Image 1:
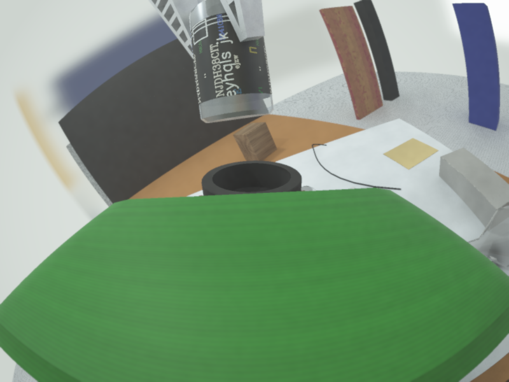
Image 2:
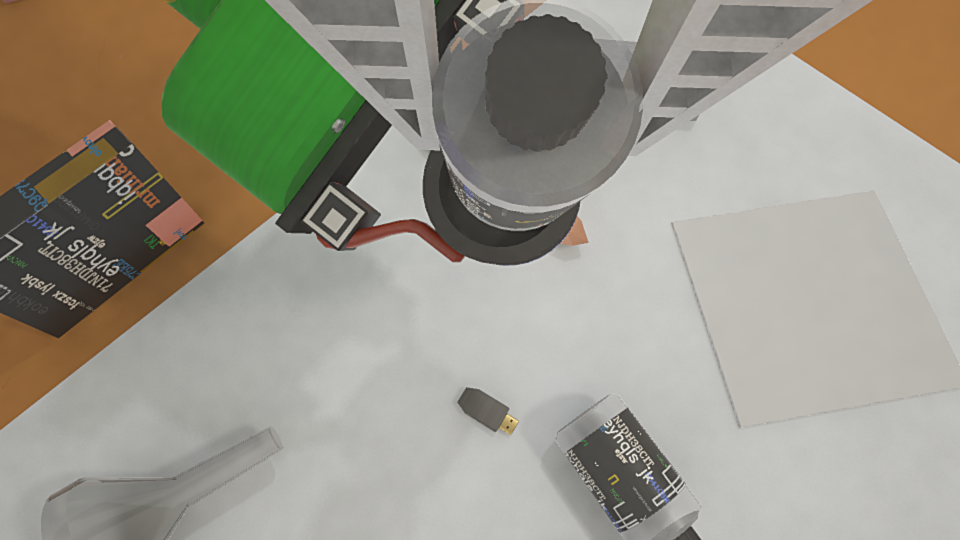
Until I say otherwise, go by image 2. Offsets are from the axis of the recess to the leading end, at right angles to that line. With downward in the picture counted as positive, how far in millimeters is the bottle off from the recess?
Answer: -1 mm
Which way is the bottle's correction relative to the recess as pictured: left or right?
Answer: Left
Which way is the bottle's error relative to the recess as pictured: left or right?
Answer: Right
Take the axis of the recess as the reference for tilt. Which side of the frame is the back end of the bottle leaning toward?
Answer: Right
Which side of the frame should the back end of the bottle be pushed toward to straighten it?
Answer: Left
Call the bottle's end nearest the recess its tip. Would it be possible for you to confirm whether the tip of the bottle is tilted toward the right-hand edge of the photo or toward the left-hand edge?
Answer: It is tilted toward the left-hand edge.
